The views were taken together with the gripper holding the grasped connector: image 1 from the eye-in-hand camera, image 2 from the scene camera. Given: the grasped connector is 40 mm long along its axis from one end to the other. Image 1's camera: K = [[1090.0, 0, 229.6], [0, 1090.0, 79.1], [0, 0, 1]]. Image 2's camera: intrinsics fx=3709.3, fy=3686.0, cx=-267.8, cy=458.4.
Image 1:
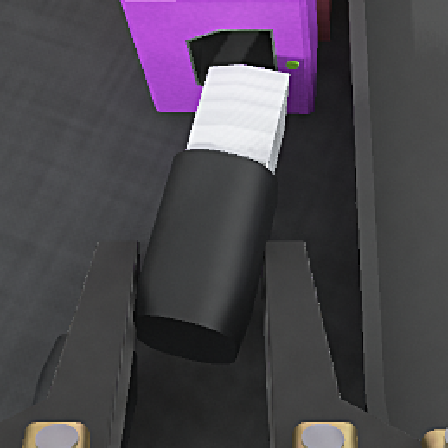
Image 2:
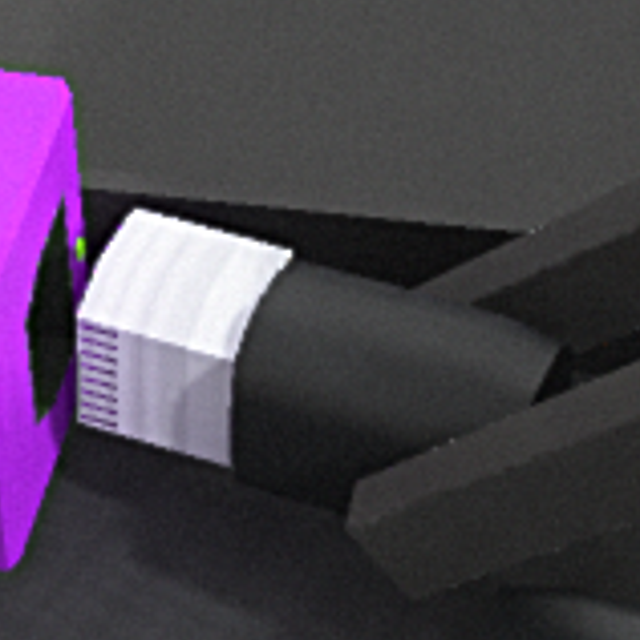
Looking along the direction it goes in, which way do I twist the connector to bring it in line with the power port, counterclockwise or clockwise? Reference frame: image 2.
Twist it 6° counterclockwise.
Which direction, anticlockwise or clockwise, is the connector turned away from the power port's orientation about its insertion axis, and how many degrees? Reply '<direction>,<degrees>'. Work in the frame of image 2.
clockwise,6
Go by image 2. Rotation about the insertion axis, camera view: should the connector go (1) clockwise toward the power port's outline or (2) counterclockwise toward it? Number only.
2
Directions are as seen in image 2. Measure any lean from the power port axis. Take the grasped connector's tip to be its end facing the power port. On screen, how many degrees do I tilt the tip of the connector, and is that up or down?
7°, down
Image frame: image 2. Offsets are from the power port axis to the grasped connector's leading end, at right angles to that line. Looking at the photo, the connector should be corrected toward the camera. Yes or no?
Yes
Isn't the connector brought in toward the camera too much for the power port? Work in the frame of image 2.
No
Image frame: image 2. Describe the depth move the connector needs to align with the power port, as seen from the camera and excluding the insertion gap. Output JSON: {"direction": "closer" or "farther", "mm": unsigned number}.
{"direction": "closer", "mm": 3.3}
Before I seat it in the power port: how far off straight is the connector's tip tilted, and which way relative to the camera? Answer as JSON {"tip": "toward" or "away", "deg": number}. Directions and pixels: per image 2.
{"tip": "away", "deg": 6}
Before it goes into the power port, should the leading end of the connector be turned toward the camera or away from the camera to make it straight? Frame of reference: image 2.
toward
